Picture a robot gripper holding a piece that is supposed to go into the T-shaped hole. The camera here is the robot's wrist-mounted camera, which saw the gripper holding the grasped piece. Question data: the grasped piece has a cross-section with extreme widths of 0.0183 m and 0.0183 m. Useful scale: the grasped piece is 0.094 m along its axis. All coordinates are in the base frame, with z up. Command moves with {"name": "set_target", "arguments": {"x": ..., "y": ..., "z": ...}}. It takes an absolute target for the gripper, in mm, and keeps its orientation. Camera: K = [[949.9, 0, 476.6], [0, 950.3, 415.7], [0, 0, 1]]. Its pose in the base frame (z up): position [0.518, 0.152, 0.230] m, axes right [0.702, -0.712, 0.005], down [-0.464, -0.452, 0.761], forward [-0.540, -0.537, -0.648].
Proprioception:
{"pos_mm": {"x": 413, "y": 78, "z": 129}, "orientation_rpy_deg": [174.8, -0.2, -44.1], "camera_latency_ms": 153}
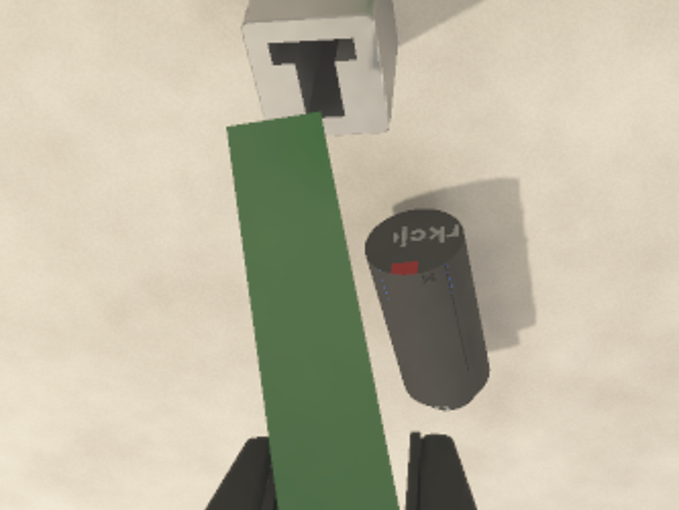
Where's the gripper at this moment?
{"x": 413, "y": 78, "z": 129}
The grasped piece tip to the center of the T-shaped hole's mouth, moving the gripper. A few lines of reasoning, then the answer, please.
Now at {"x": 413, "y": 78, "z": 129}
Move by {"x": 3, "y": -3, "z": -27}
x: 413 + 3 = 416
y: 78 - 3 = 75
z: 129 - 27 = 102
Answer: {"name": "set_target", "arguments": {"x": 416, "y": 75, "z": 102}}
